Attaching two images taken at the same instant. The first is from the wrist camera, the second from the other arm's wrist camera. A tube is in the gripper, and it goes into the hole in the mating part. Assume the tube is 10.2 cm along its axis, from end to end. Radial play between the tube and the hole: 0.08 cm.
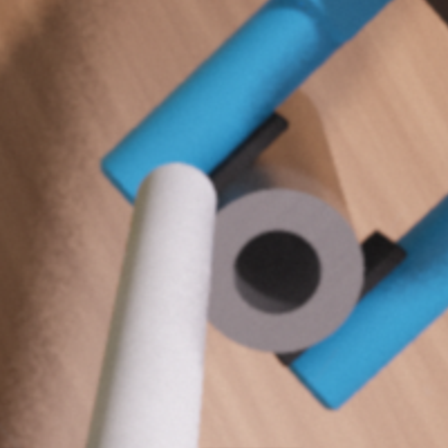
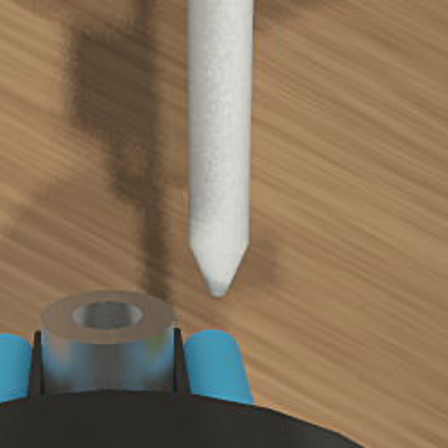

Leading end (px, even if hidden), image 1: (178,179)
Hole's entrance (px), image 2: (107,314)

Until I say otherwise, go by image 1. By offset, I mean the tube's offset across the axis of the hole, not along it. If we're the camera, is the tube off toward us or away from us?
toward us

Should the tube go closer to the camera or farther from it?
Farther
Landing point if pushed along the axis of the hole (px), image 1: (178,173)
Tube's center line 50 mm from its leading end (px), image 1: (153,359)
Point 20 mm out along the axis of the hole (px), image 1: (286,331)
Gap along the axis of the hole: 2.8 mm
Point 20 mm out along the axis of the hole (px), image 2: (104,181)
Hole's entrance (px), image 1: (277,272)

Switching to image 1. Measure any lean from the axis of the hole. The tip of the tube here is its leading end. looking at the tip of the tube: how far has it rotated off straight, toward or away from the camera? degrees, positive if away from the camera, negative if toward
-3°

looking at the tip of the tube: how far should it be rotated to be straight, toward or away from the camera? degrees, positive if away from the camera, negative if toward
+3°

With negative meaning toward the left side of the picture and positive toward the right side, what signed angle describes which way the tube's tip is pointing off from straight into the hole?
+3°

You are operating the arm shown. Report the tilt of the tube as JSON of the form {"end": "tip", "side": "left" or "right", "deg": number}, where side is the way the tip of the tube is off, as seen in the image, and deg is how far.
{"end": "tip", "side": "right", "deg": 3}
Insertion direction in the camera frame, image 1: [0.04, -0.36, 0.93]
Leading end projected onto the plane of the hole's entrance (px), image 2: (217,311)
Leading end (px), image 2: (217,293)
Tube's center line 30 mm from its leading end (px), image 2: (219,84)

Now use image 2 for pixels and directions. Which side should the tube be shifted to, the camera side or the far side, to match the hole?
The camera side, 1.8 mm.

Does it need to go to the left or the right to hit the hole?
left
